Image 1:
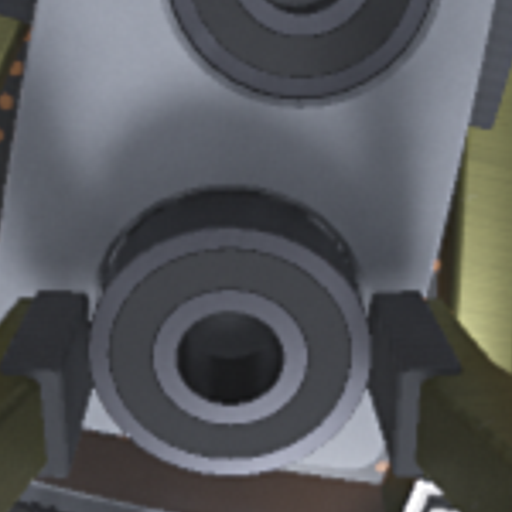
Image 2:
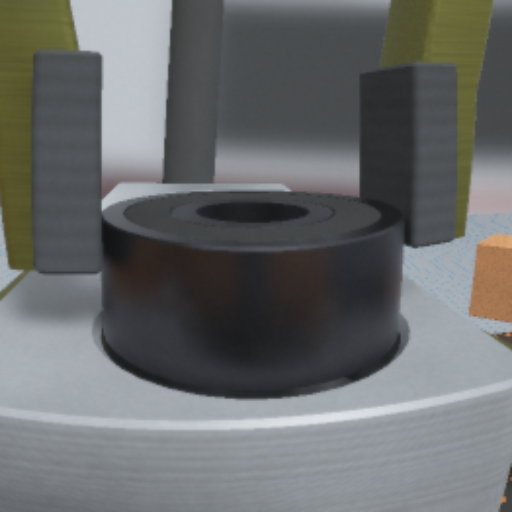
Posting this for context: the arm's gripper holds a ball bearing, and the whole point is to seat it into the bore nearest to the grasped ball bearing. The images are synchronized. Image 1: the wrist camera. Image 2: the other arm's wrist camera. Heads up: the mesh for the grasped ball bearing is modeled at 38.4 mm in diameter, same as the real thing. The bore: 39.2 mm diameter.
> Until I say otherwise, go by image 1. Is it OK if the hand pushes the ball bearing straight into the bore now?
Yes. It's lined up and straight, so slide it straight in.
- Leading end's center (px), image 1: [229, 315]
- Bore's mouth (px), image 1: [229, 314]
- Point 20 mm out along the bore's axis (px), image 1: [230, 374]
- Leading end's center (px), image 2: [251, 322]
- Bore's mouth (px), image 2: [251, 323]
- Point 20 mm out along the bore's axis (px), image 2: [252, 176]
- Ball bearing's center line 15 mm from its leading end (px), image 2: [252, 214]
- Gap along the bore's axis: 0 mm
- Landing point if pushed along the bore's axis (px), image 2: [251, 323]
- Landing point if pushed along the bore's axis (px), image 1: [229, 314]
